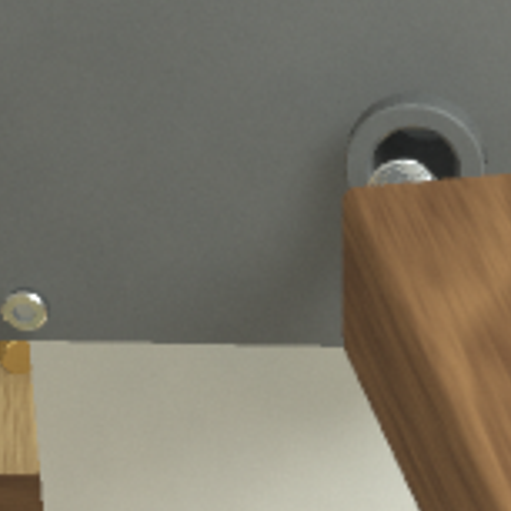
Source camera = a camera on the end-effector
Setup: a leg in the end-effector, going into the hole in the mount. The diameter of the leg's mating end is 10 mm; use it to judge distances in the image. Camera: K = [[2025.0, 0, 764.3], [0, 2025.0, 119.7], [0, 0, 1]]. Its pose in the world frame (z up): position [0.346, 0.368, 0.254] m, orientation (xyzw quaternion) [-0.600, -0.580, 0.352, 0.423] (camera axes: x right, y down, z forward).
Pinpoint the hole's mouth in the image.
(413, 168)

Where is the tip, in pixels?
(399, 191)

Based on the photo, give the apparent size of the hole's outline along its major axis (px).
85 px

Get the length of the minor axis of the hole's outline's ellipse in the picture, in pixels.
76 px

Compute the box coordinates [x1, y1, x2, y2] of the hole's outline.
[371, 130, 455, 206]

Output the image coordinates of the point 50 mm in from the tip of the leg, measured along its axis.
(488, 369)

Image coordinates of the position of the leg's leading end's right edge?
(434, 193)

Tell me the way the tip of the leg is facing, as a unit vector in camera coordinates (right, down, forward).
[-0.36, -0.38, 0.85]

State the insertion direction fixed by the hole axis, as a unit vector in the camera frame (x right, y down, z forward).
[-0.08, -0.40, 0.91]

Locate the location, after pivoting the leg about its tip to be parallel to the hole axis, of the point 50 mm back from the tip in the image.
(361, 382)

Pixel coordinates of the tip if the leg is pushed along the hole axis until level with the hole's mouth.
(402, 180)

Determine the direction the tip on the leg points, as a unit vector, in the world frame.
[-0.96, -0.28, -0.01]

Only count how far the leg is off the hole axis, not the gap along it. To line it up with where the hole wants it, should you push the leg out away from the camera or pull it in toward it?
Pull in

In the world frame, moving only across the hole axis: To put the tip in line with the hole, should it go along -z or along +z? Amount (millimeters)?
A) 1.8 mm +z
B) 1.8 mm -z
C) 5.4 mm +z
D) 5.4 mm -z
A

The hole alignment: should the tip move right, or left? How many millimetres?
right, 1.3 mm

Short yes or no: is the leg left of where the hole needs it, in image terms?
Yes

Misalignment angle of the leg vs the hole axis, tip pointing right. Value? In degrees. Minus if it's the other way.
-16

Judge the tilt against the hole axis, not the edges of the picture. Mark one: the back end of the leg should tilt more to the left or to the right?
left

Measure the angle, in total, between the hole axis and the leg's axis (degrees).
16°
